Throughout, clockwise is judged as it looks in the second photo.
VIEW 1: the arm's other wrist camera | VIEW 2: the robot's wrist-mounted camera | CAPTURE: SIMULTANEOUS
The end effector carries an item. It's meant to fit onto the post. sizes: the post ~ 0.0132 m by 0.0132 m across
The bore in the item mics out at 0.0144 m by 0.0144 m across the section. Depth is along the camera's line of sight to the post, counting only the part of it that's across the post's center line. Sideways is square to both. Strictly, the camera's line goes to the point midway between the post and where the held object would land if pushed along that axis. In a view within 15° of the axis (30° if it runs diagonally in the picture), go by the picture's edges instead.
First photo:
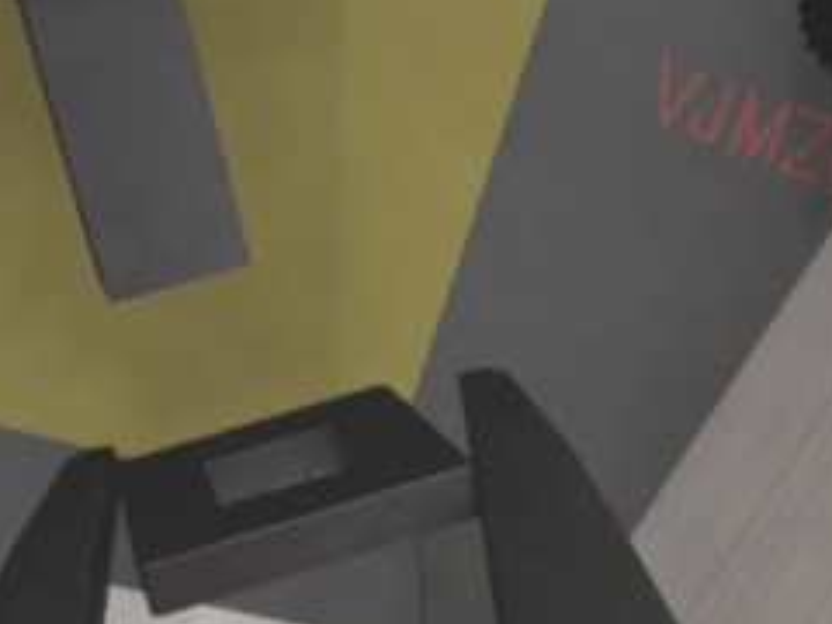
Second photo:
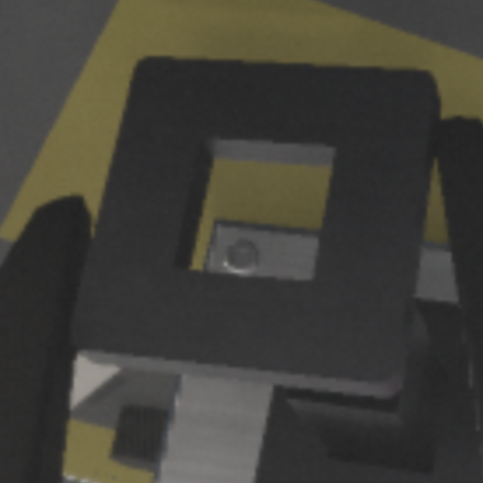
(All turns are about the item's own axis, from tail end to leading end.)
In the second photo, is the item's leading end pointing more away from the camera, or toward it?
away

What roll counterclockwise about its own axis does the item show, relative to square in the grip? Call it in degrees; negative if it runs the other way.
-17
